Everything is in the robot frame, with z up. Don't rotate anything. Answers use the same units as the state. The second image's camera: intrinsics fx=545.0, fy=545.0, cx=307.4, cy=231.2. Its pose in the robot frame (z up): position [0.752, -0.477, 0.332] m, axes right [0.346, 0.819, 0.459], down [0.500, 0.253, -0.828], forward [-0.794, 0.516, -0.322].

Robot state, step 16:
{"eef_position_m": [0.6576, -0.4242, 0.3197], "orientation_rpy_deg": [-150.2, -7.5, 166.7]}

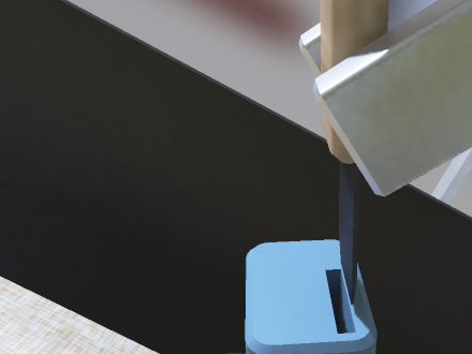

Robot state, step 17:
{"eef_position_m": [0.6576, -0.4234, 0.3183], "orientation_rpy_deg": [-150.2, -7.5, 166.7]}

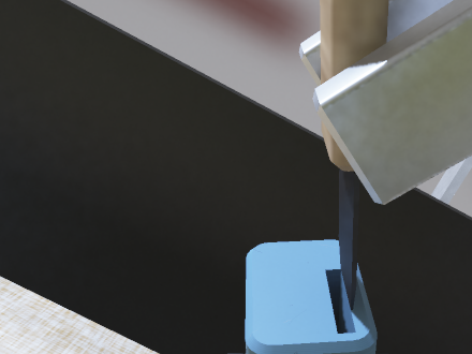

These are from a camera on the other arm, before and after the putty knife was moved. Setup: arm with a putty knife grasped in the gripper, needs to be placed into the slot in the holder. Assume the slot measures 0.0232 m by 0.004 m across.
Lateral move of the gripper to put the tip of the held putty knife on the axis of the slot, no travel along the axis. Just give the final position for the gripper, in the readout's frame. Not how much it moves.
[0.6606, -0.4261, 0.3168]
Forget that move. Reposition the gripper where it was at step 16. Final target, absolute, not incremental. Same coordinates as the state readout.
[0.6576, -0.4242, 0.3197]
